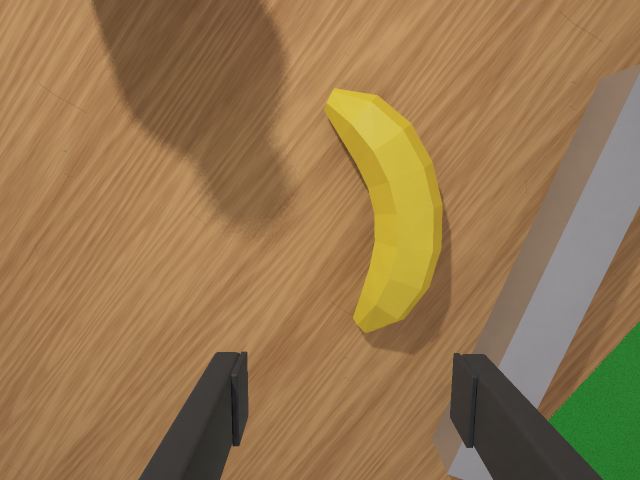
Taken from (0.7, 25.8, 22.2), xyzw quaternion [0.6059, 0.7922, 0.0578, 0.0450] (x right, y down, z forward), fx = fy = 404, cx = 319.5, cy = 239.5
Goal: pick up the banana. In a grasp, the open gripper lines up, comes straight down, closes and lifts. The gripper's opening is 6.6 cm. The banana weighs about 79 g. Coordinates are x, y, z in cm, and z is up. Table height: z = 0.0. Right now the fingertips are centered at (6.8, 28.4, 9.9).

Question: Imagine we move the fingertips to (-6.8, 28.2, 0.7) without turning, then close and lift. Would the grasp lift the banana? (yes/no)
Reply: no
